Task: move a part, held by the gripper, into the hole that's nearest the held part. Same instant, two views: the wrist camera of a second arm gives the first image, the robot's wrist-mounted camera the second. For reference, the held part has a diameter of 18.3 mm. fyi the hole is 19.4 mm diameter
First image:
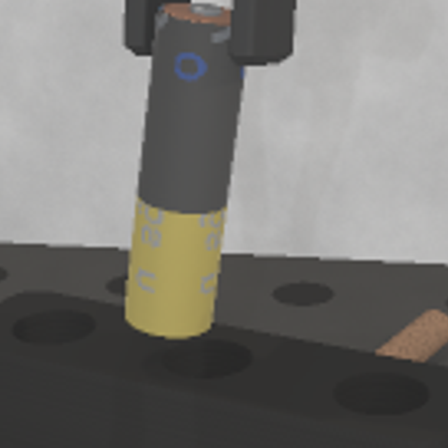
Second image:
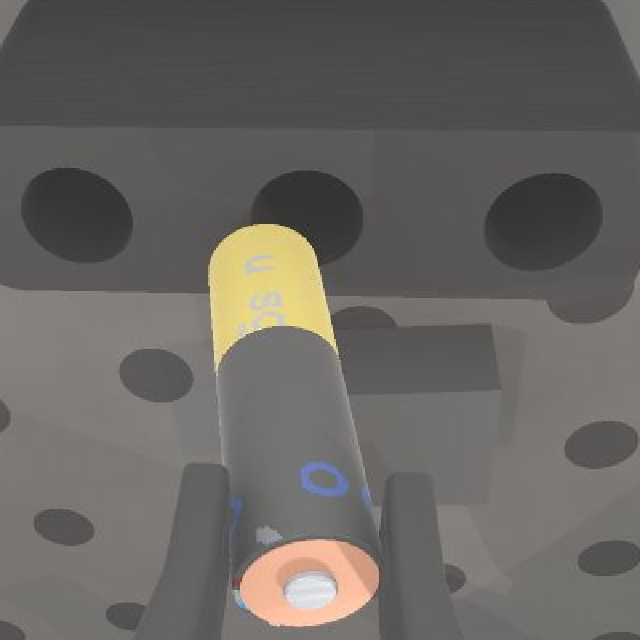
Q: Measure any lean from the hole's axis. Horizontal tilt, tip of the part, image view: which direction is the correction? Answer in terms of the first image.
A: Right
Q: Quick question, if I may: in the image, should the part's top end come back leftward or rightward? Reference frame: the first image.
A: It should come back 9° leftward.
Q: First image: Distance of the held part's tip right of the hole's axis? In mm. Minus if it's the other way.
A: -7.9
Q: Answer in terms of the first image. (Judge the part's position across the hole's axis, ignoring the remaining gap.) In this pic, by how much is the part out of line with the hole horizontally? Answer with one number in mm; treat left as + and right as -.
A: +7.9 mm
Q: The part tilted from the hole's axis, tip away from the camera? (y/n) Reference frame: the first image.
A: yes
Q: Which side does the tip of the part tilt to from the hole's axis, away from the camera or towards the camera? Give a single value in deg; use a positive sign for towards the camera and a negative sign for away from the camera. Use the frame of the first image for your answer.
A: -2
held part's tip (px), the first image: x=167, y=319
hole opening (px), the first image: x=207, y=358
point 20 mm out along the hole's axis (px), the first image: x=203, y=269
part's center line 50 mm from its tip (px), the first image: x=195, y=87
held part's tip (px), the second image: x=263, y=270
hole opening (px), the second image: x=306, y=220
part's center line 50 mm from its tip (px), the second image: x=295, y=491
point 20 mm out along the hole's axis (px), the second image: x=302, y=295
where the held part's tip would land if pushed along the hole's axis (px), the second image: x=266, y=238
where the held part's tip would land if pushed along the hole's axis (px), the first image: x=170, y=359
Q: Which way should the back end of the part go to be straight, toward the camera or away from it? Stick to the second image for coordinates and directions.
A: Away from the camera, by 4°.
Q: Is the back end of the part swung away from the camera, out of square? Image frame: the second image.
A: No
